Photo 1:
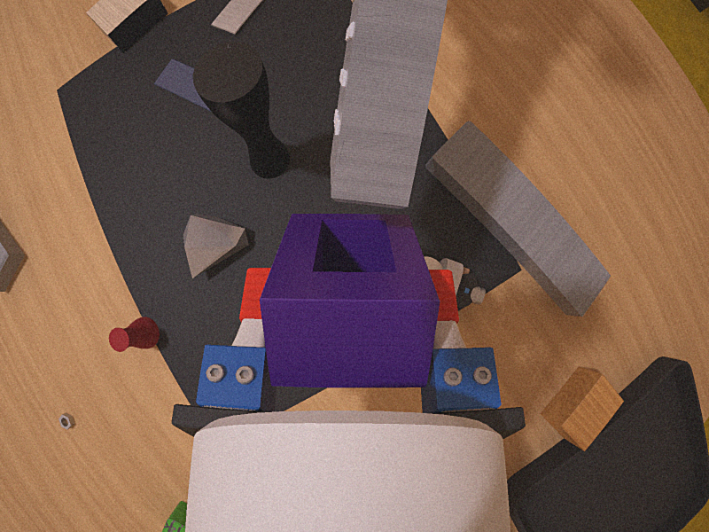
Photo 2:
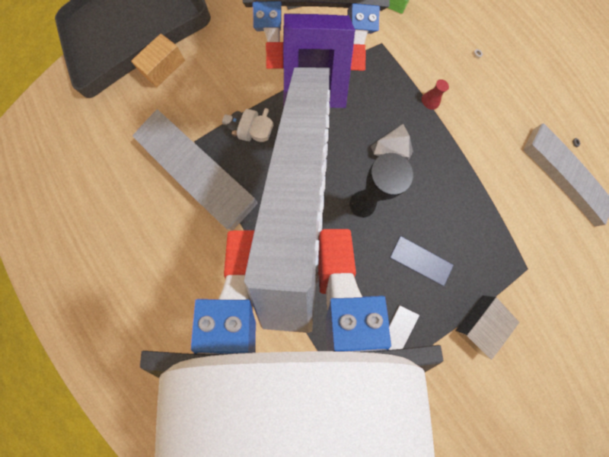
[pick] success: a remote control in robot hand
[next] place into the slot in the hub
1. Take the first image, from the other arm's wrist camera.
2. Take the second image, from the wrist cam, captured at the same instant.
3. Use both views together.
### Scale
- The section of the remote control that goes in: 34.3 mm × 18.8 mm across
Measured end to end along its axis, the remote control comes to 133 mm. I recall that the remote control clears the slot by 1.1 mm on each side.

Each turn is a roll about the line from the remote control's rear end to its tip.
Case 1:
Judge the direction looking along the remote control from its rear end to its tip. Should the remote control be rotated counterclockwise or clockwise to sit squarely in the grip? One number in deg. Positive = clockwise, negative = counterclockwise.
3.2

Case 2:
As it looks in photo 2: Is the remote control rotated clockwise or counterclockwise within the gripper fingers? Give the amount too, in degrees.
counterclockwise, 3.2 deg

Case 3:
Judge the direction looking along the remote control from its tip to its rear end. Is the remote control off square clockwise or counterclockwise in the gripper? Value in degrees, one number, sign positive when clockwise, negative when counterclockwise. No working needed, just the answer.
3.2

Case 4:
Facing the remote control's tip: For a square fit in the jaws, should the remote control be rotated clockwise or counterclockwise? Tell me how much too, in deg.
counterclockwise, 3.2 deg
